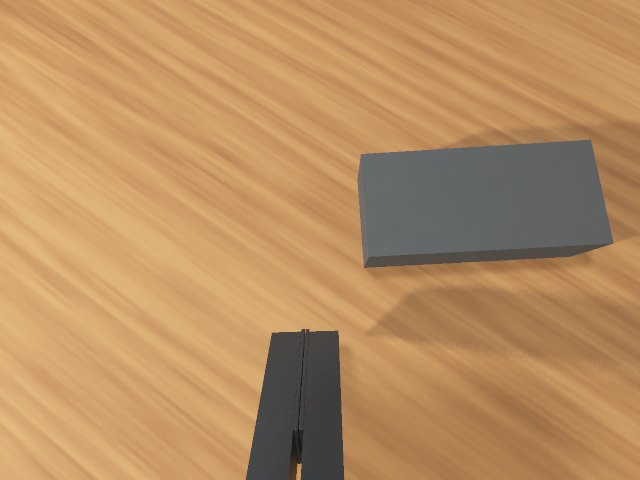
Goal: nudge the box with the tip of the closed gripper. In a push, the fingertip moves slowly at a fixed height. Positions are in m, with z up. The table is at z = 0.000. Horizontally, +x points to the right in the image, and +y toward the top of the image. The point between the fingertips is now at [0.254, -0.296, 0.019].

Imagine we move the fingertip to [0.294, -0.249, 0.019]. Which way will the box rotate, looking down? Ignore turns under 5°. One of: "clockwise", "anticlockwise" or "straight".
clockwise
